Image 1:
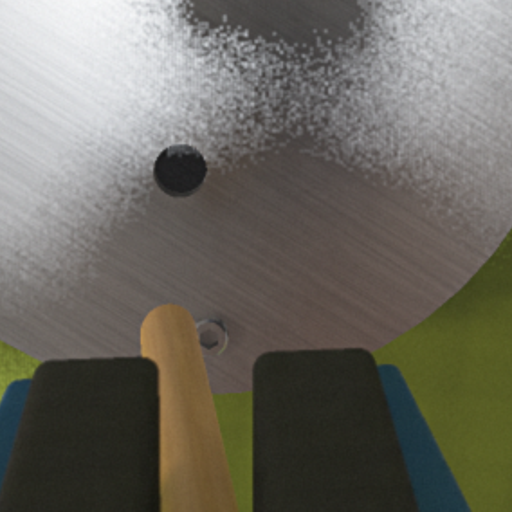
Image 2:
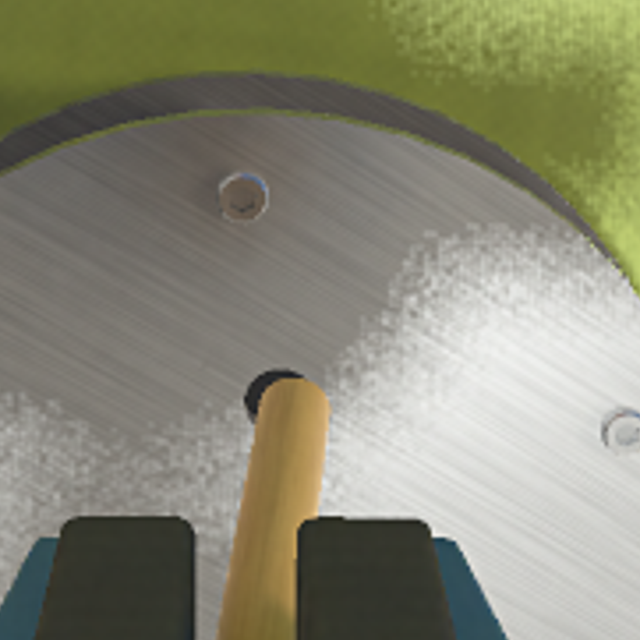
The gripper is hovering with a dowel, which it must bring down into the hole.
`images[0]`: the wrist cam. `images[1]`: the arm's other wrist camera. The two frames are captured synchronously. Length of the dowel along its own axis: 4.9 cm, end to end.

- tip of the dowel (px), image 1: (168, 332)
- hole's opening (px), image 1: (180, 170)
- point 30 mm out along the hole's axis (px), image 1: (161, 255)
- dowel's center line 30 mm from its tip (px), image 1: (191, 476)
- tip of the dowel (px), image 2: (294, 409)
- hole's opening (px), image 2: (279, 402)
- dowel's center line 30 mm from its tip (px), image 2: (263, 612)
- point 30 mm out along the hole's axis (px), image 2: (300, 550)
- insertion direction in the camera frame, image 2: [-0.01, -0.54, 0.84]
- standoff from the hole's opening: 24.3 mm
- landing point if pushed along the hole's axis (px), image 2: (278, 304)
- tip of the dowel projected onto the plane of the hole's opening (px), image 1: (182, 249)
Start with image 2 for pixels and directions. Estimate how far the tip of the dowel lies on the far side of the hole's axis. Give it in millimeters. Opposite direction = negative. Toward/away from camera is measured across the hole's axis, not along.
-9.9
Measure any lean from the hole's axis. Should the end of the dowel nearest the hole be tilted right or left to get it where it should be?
left
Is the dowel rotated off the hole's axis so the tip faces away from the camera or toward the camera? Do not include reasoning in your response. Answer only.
toward
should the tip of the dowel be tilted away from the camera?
yes
